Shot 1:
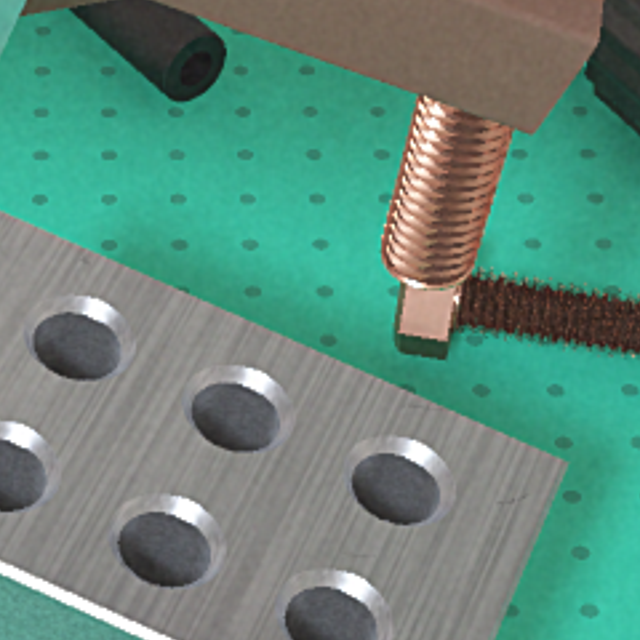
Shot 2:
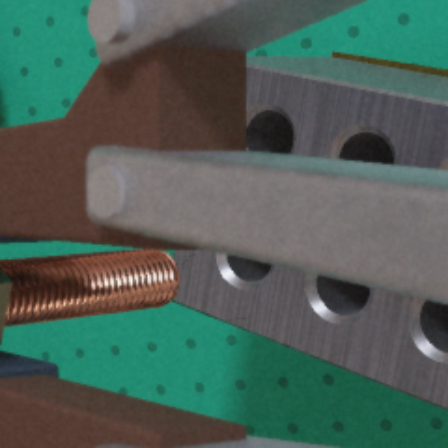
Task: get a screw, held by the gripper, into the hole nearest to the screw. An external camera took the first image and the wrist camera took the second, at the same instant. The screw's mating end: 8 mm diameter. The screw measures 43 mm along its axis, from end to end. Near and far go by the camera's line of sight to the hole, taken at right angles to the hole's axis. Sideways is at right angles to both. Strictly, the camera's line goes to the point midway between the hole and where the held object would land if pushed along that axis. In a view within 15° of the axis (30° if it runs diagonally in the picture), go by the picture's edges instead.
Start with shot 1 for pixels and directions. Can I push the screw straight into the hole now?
No. Swing the screw's rear end 5 degrees right and 3 degrees away from the camera, pivoting on its tip. Shift the screw 5 mm right. Then slide it straight in.
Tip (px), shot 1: (426, 257)
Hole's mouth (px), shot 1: (399, 480)
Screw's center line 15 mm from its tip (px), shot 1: (462, 124)
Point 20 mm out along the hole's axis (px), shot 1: (466, 329)
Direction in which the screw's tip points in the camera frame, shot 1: [-0.07, 0.57, 0.82]
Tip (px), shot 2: (156, 277)
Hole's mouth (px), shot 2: (244, 255)
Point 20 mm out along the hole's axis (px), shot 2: (154, 266)
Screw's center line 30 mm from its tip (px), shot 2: (6, 292)
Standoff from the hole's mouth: 26 mm
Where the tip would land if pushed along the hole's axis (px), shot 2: (275, 261)
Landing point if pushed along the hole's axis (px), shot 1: (341, 460)
